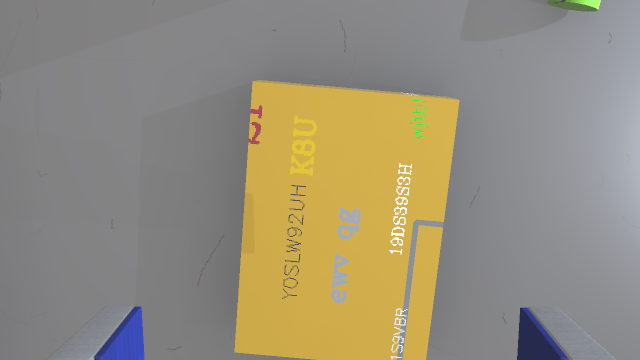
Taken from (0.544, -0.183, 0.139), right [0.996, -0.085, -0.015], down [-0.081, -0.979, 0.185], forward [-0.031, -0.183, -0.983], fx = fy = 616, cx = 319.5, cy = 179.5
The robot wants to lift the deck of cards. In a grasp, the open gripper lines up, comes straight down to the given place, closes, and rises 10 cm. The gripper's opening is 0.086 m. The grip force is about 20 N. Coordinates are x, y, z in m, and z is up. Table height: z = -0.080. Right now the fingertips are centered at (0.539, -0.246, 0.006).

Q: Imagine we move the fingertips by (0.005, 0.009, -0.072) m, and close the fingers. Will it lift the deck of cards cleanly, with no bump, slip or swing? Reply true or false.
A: true

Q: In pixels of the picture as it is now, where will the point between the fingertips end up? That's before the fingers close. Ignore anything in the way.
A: (343, 227)

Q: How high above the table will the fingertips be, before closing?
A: 0.015 m

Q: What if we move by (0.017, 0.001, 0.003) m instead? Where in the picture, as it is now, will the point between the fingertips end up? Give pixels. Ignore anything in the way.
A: (404, 340)

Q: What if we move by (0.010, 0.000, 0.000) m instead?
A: (372, 342)
